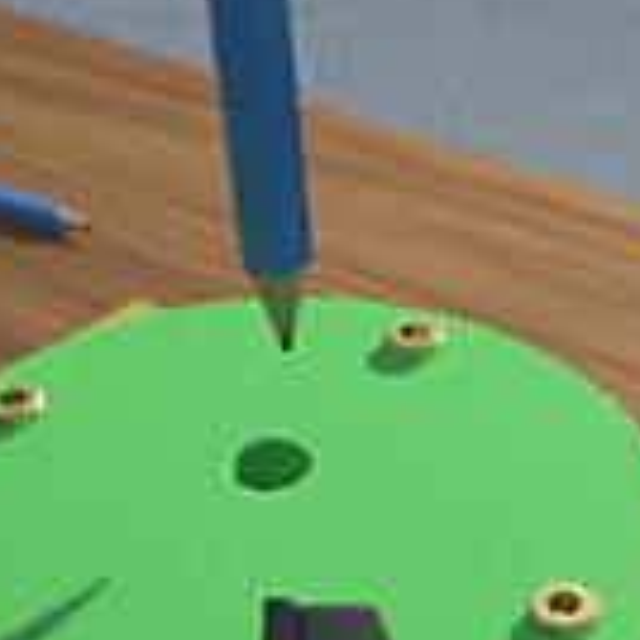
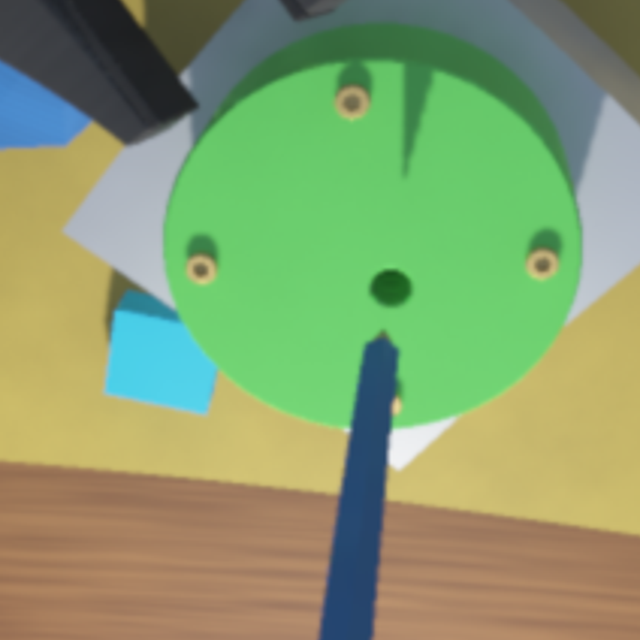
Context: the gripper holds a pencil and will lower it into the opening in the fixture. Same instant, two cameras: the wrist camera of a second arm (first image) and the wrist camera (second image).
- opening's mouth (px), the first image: (269, 463)
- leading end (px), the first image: (287, 351)
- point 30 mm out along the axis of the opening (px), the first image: (250, 188)
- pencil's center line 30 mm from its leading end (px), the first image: (254, 59)
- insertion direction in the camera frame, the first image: [0.04, 0.77, 0.64]
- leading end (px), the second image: (383, 330)
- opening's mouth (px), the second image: (391, 287)
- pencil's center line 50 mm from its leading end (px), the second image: (365, 471)
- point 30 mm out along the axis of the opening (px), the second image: (381, 365)
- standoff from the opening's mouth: 12 mm
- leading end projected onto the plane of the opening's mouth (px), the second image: (387, 302)
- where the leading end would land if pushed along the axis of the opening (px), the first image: (292, 450)
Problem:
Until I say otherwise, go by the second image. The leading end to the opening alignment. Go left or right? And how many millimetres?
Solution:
0 mm
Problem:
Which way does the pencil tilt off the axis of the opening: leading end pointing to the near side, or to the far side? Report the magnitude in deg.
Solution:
far side, 4°
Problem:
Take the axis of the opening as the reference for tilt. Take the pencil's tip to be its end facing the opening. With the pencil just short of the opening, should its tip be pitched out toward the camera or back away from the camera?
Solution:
Out toward the camera
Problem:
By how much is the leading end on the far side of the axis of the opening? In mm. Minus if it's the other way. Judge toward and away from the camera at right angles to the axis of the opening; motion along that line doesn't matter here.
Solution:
3
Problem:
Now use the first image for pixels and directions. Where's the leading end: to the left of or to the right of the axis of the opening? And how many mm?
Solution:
right, 2 mm
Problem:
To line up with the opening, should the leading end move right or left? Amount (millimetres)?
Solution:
left, 2 mm
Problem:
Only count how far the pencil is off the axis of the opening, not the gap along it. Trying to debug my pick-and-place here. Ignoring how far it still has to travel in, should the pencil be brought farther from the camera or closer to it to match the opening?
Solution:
Closer
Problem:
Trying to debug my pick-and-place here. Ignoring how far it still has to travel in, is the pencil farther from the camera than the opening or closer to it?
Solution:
Farther
